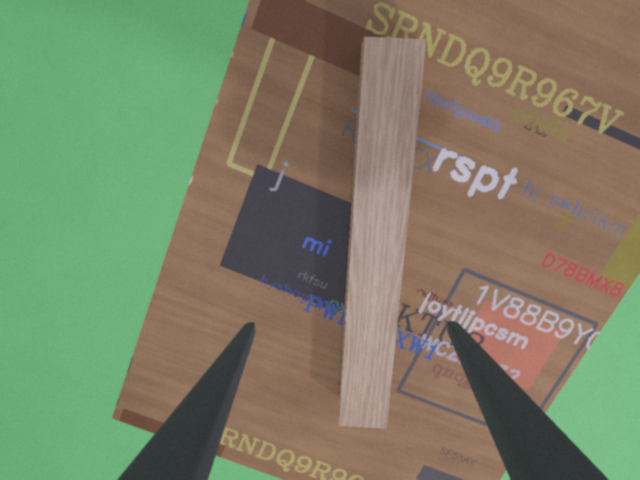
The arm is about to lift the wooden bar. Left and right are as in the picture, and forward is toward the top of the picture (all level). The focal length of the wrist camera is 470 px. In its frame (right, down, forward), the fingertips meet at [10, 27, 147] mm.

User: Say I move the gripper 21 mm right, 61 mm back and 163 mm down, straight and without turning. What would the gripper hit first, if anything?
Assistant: The table
